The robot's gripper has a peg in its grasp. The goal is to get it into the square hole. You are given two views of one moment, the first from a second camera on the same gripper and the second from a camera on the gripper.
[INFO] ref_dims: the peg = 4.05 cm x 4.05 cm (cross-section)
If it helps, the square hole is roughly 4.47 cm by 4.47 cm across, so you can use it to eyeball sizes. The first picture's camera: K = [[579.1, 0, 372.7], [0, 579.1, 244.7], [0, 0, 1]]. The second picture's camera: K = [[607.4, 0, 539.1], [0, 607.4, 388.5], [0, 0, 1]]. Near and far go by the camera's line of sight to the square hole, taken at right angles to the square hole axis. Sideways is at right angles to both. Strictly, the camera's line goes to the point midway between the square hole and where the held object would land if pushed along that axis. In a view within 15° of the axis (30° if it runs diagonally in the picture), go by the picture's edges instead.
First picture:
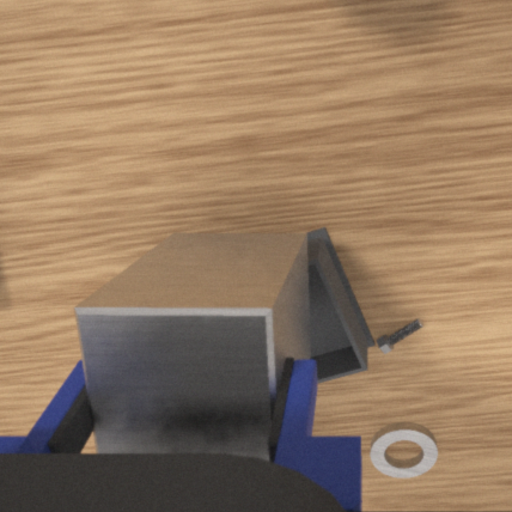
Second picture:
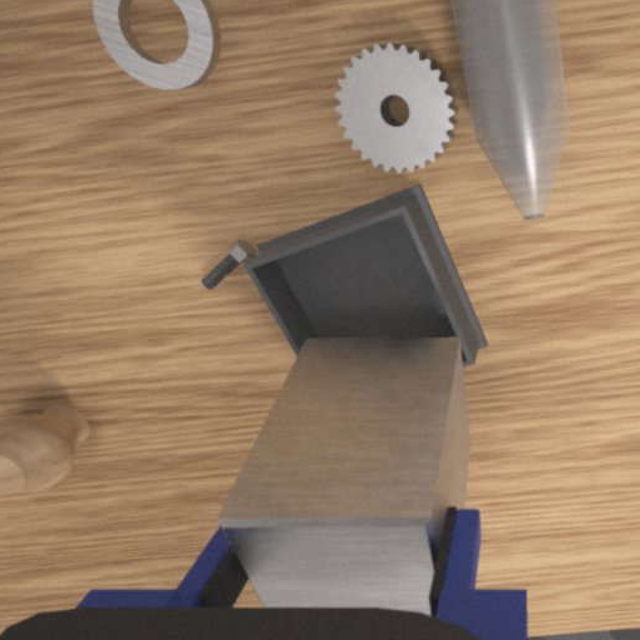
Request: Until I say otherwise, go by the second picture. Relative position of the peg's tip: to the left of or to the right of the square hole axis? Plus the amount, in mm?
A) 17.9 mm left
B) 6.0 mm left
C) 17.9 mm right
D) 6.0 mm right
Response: C
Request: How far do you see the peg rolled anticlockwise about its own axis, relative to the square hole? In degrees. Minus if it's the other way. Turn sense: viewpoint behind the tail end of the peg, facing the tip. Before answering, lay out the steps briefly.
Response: Across its tip, its midline runs from (328, 393) to (462, 392)
Matched to the square hole, that would run from (337, 409) to (456, 375)
So it's rolled about 19° clockwise
Final answer: -19
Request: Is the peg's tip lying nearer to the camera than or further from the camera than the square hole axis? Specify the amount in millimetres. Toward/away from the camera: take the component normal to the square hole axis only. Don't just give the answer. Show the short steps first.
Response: The second picture: tip at (395, 393), square hole at (363, 316)
The first picture: tip at (245, 294), square hole at (278, 336)
Let g be the gap along the axis, d the offset away from the second picture's camera, and s the offset to the right in the second picture
s ≈ 17.9 mm
In the second picture it looks 13.1 mm out along the axis: 0.44 g + 0.89 d - 0.1 s = 13.1
In the first picture it looks -10.4 mm out along the axis: 0.61 g - 0.76 d - 0.23 s = -10.4
Solving: g = 6.5 mm, d = 13.5 mm
Final answer: 13.5 mm further
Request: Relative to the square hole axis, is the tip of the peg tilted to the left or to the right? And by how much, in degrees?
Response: 7° left
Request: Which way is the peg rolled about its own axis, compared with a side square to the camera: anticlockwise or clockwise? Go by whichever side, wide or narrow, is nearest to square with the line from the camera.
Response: Anticlockwise
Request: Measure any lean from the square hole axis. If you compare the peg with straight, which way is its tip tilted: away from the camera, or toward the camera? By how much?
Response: Toward the camera, 10 degrees
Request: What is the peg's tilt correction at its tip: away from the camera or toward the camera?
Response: The tip needs 10° away from the camera.
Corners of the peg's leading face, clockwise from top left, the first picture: (178, 235), (303, 236), (307, 350), (189, 349)
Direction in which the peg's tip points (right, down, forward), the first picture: [0.01, -0.28, 0.96]
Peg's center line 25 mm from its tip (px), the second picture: (378, 456)
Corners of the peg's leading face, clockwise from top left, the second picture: (313, 339), (456, 338), (467, 440), (342, 441)
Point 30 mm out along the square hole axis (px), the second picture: (331, 362)
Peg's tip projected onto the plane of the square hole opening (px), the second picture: (400, 383)
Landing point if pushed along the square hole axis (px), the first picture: (248, 283)
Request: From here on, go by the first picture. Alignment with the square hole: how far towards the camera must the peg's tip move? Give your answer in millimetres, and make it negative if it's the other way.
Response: -17.4
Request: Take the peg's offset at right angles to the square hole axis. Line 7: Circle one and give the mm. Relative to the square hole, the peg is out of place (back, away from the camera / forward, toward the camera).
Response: Forward, toward the camera, 17.4 mm
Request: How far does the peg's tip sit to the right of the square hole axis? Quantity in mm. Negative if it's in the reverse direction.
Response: -14.2
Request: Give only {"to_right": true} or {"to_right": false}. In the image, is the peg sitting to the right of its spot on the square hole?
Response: {"to_right": false}
